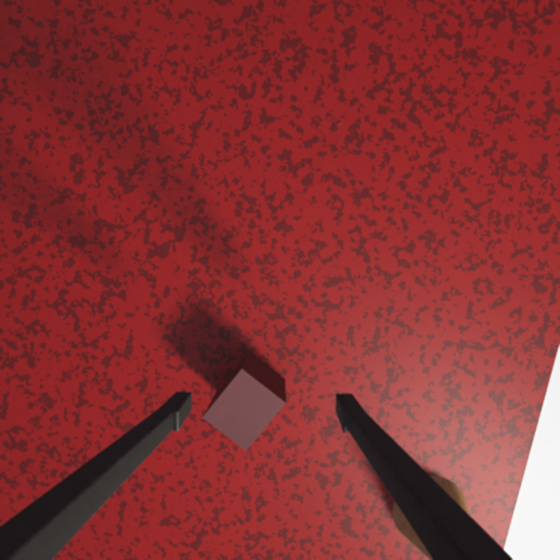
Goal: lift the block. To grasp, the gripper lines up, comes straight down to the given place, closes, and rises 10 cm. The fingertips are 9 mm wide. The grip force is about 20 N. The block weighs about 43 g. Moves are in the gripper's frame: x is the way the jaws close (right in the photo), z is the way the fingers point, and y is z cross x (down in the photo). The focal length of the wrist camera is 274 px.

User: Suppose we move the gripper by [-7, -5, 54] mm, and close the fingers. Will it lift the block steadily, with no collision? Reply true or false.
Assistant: false

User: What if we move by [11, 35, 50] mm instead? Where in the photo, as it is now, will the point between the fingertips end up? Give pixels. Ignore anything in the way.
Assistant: [284, 413]

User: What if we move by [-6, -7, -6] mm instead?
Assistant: [250, 392]
